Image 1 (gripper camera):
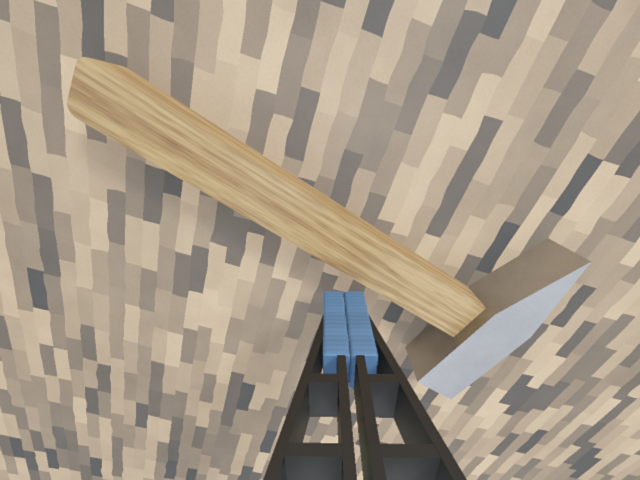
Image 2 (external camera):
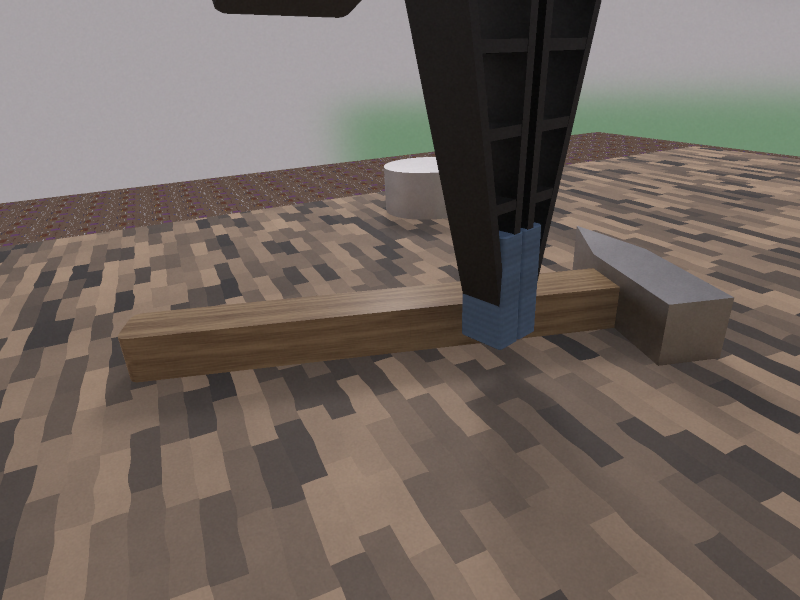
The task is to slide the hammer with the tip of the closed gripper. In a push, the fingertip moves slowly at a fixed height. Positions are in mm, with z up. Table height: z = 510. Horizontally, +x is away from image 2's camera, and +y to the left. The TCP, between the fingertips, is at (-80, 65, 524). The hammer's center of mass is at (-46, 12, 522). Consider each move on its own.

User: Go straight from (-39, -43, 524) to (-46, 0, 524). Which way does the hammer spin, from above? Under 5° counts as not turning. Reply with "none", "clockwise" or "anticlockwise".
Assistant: none

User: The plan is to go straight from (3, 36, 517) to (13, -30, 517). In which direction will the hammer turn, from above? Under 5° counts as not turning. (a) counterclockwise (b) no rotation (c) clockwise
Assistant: c

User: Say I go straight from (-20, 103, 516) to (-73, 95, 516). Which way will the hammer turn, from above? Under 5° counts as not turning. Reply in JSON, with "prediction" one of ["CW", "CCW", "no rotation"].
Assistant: {"prediction": "CCW"}

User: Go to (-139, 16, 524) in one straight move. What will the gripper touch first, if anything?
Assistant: Nothing

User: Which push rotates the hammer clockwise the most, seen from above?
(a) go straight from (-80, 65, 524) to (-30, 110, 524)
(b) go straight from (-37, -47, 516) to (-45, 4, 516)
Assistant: (a)
